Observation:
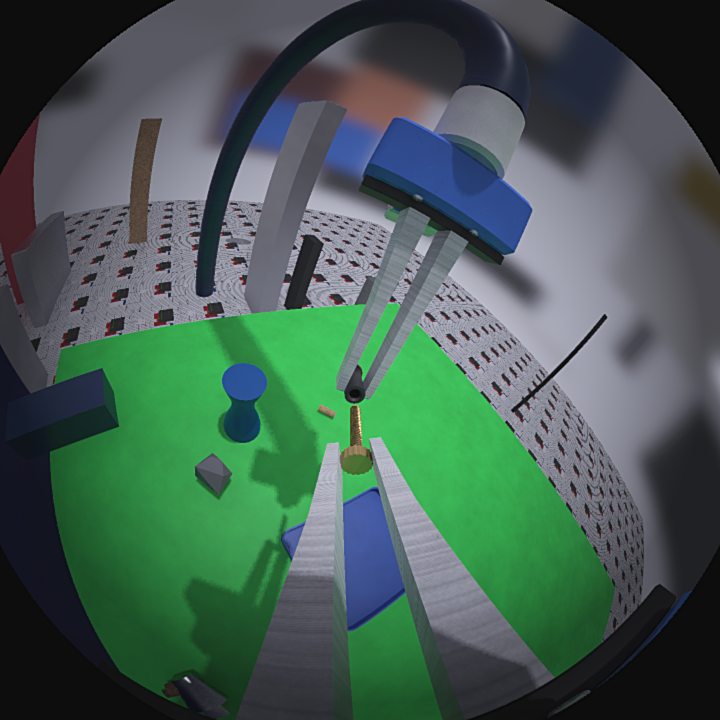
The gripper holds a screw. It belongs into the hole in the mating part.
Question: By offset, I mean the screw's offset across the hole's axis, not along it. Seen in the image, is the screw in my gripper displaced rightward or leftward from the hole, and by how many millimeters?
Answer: Leftward, 1.1 mm

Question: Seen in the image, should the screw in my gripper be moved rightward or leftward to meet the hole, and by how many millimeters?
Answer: Rightward, 1.1 mm

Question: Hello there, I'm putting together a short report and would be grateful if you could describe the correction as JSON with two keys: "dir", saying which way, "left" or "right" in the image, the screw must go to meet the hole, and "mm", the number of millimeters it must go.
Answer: {"dir": "right", "mm": 1.1}

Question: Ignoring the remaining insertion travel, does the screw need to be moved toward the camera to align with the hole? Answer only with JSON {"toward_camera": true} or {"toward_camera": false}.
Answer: {"toward_camera": true}

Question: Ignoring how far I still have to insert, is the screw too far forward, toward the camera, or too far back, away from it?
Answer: It's too far back.

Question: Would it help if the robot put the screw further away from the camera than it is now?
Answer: No

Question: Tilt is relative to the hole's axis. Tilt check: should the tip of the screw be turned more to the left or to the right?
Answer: left

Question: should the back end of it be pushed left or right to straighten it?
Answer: right
